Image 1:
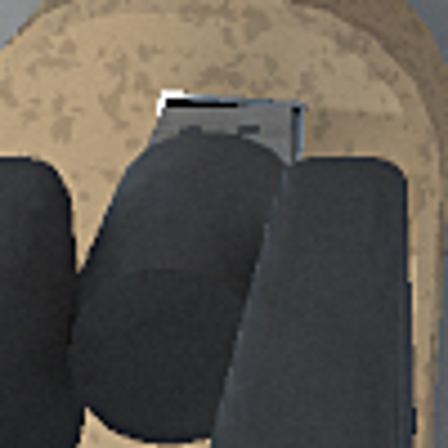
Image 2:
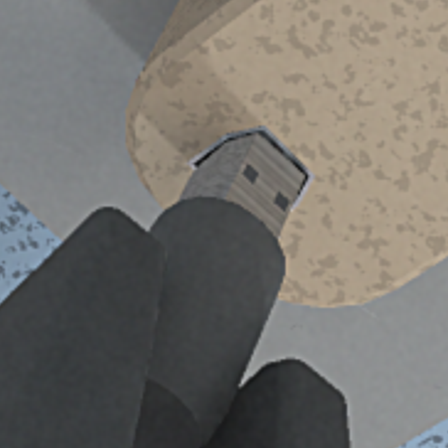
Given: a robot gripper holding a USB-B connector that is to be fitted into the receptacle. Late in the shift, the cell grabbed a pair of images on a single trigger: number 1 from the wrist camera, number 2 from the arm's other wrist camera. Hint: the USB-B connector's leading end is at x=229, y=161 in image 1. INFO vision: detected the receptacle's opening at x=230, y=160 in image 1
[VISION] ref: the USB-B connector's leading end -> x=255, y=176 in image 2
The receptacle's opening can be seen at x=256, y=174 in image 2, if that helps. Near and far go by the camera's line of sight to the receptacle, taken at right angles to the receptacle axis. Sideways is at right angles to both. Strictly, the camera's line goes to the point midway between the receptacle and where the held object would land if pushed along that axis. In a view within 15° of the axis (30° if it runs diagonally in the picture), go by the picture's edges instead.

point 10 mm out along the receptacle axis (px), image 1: x=208, y=208
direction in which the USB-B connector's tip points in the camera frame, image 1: [-0.04, -0.25, 0.97]
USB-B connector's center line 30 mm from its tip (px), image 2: x=154, y=386
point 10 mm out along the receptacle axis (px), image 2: x=229, y=240
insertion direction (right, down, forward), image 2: [0.14, -0.56, 0.82]
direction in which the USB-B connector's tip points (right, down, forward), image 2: [0.16, -0.53, 0.83]
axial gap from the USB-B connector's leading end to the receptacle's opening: 0.3 mm
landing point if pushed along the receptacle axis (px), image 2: x=255, y=174
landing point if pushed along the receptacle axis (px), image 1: x=230, y=160
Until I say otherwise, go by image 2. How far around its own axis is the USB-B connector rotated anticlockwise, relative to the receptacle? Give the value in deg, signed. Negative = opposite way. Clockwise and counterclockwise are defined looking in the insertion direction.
5
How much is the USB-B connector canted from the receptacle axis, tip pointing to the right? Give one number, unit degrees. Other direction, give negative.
2
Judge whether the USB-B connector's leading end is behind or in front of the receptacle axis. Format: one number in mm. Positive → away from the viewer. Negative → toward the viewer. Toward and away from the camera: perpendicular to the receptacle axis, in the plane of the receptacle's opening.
0.0
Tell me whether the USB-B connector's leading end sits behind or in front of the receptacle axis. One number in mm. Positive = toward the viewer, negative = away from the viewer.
0.0
